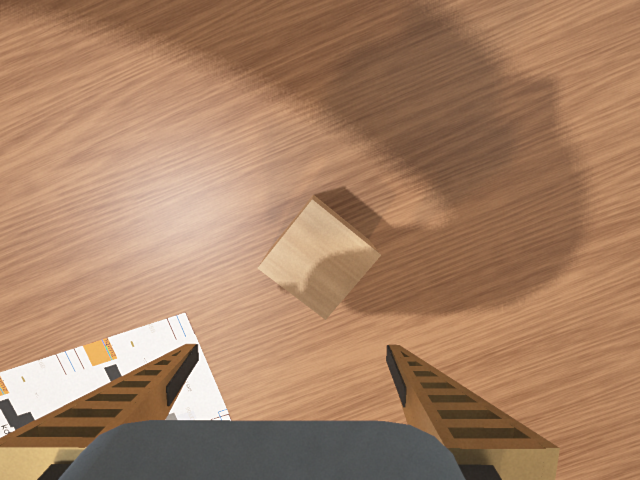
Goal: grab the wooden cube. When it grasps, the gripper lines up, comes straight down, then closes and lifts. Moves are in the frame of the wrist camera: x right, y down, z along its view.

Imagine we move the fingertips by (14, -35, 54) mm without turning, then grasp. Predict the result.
It's held firmly, and lifts cleanly.

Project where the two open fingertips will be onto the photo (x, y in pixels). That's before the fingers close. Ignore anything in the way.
(253, 262) and (392, 263)

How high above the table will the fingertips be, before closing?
20 mm
